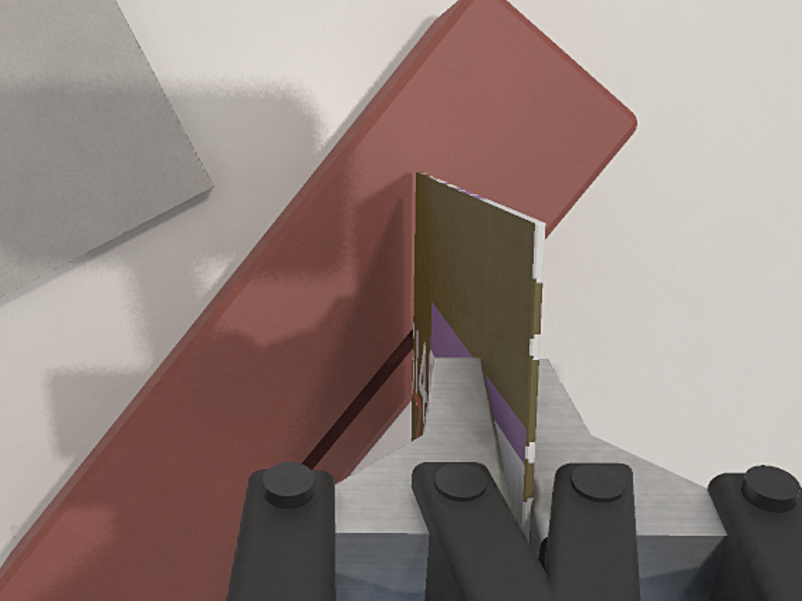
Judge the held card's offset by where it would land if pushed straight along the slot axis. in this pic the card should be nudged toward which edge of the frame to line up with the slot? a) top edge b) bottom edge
b

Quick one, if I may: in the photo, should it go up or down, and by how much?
Down, 20.4 mm

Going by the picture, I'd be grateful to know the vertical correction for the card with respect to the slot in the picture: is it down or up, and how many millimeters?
Down, 20.4 mm

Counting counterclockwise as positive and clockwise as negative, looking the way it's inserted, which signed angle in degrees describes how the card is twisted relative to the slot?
39°

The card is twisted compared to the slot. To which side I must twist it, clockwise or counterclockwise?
Clockwise

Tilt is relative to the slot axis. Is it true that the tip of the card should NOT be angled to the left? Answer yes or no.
no

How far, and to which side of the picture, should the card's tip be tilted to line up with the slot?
2° to the left

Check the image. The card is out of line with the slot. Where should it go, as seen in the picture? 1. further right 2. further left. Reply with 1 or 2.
2

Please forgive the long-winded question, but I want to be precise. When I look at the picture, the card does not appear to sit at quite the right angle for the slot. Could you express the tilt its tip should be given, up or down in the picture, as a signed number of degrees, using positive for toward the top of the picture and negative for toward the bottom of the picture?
-3°

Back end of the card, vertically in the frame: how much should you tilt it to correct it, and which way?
3°, up
